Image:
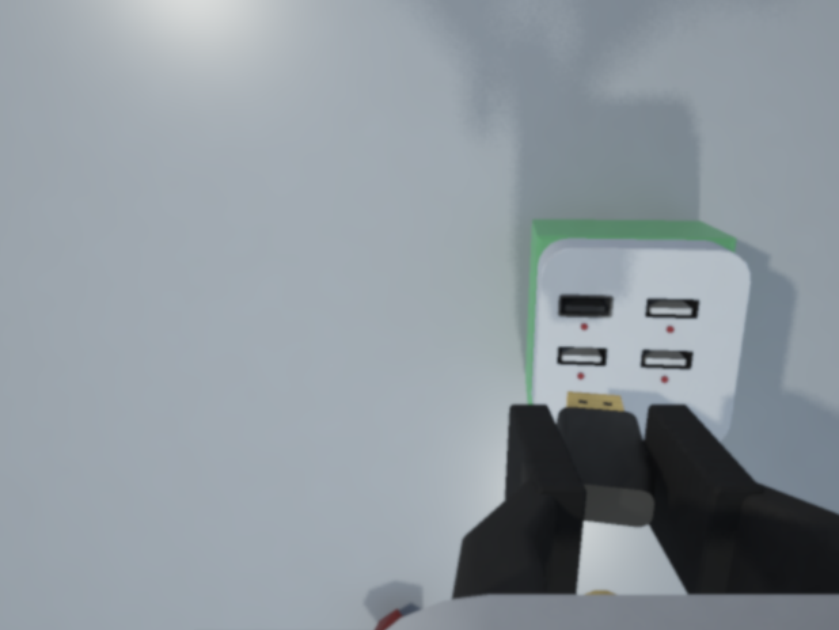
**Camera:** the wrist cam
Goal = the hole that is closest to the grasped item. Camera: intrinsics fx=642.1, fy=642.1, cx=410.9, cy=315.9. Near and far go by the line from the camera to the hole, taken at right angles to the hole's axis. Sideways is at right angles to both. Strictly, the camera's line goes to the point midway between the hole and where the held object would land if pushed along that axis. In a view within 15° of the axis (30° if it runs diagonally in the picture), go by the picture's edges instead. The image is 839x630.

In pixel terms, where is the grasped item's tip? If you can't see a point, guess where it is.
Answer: (592, 401)
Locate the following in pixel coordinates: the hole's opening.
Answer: (582, 356)
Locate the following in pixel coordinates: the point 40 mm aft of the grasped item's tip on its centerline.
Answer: (606, 497)
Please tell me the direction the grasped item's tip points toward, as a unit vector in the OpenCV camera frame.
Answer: [0.20, -0.29, 0.94]
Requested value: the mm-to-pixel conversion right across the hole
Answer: 4.0
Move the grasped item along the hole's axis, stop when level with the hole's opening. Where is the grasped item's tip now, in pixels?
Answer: (582, 369)
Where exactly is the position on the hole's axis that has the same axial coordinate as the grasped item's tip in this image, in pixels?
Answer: (592, 386)
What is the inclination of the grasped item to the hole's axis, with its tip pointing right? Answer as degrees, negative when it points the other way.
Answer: 4
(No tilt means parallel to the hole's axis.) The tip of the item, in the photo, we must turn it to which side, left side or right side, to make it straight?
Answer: left
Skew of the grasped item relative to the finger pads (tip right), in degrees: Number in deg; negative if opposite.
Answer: 12
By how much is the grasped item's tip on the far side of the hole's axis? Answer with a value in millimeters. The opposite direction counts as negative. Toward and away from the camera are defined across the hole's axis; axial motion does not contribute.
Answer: 3.6
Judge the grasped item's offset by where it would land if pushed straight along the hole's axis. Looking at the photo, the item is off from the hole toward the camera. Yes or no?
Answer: No
